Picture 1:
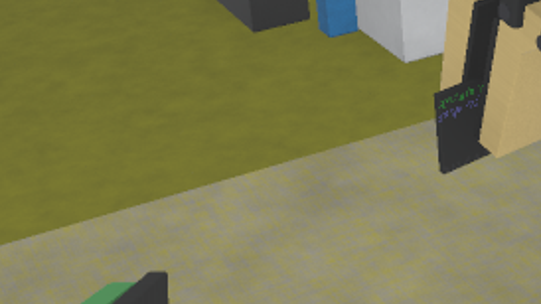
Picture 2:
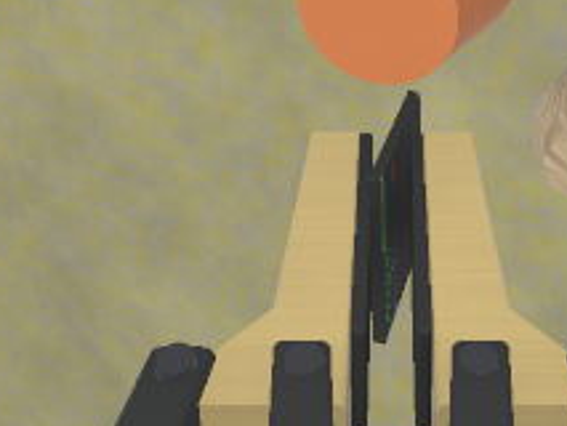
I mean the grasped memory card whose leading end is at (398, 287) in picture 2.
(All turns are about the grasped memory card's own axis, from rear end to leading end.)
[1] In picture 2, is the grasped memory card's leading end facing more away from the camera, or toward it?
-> away
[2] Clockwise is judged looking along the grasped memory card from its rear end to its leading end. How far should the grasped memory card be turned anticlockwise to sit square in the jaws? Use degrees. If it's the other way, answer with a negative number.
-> 16
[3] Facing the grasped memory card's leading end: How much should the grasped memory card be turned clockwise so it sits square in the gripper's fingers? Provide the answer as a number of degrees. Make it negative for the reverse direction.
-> 16
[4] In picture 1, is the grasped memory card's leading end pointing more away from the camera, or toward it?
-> toward
